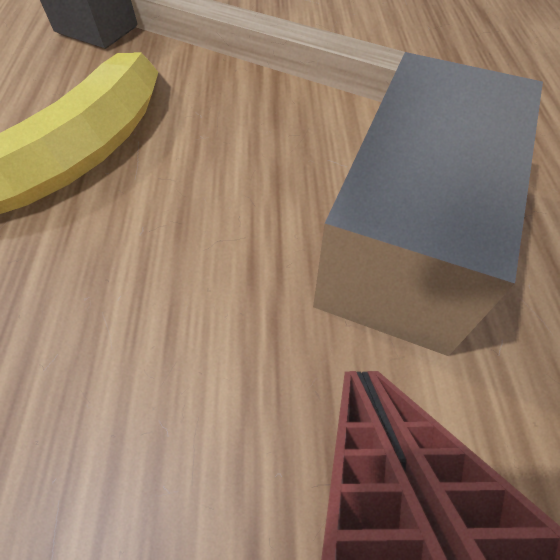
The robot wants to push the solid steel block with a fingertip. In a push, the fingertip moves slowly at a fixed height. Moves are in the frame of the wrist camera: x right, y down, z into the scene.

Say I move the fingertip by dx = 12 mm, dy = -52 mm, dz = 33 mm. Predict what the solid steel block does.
It slides, and turns clockwise by about 10° (seen from above).

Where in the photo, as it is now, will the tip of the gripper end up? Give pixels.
(374, 235)

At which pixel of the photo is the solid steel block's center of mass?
(425, 196)

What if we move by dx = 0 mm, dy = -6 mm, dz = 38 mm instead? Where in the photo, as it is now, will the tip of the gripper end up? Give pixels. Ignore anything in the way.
(341, 354)

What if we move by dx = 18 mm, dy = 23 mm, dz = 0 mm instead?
(418, 474)

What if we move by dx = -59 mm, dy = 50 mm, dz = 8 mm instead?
(171, 547)

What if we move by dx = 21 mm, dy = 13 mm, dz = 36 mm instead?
(396, 404)

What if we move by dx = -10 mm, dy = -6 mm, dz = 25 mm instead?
(319, 360)

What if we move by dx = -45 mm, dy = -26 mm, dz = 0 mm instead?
(209, 311)
